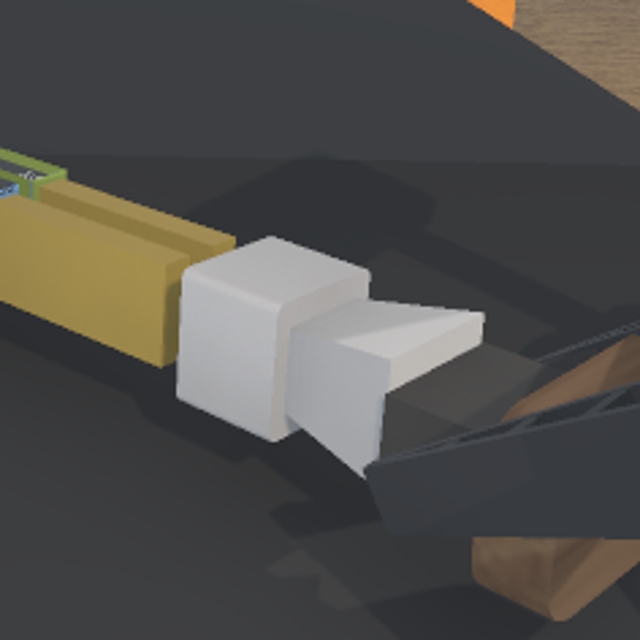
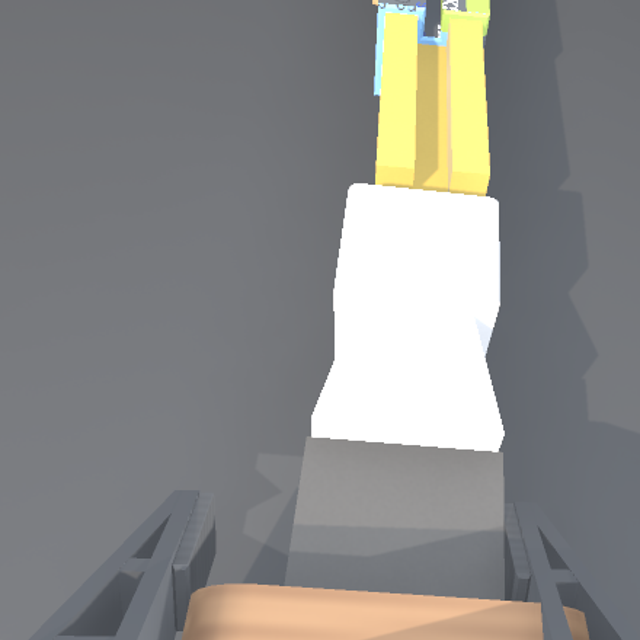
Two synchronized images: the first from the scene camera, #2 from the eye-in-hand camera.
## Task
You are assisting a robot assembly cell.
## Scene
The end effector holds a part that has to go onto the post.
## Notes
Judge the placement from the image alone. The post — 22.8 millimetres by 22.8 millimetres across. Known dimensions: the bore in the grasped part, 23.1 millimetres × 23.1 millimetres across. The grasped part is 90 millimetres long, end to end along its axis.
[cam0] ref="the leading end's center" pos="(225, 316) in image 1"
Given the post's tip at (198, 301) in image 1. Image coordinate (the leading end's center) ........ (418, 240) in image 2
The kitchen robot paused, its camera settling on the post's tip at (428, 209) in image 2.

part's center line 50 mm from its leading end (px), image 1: (434, 400)
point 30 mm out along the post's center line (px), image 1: (317, 346)
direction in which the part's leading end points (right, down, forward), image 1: [-0.71, -0.26, 0.66]
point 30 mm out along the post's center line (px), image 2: (427, 326)
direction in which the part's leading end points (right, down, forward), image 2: [0.03, -0.82, 0.57]
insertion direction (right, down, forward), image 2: [-0.01, -0.82, 0.57]
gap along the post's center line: 8.7 mm
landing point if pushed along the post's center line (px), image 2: (419, 208)
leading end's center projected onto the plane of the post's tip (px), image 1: (193, 304)
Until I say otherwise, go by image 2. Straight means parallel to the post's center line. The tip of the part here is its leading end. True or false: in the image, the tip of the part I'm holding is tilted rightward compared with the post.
True
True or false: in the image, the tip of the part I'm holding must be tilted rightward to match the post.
False
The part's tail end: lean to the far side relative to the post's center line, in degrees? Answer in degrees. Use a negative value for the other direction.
0
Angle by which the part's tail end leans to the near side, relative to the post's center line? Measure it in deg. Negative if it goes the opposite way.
0
